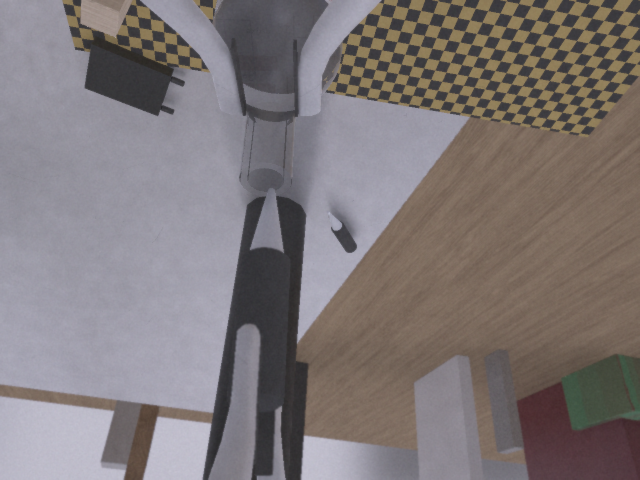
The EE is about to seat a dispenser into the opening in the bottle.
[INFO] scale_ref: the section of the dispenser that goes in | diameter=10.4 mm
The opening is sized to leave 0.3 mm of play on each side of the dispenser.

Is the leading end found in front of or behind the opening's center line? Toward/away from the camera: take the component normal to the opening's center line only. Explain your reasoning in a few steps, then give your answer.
Leading end at x=271, y=190, opening at x=265, y=180
Gap along the axis ≈ 0.2 mm
Pushed straight in, it lands at x=271, y=189
Its miss has a component of 8.8 px away from the viewer
Scale that way ≈ 2.07 px/mm
Offset = 8.8 / 2.07 = 4.3 mm
Final answer: behind
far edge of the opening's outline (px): x=264, y=191
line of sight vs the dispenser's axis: 51 degrees
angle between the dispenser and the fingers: 1 degree
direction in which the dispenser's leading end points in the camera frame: [0.01, -0.83, 0.55]
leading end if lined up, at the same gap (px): x=265, y=180
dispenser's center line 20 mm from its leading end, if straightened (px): x=267, y=244
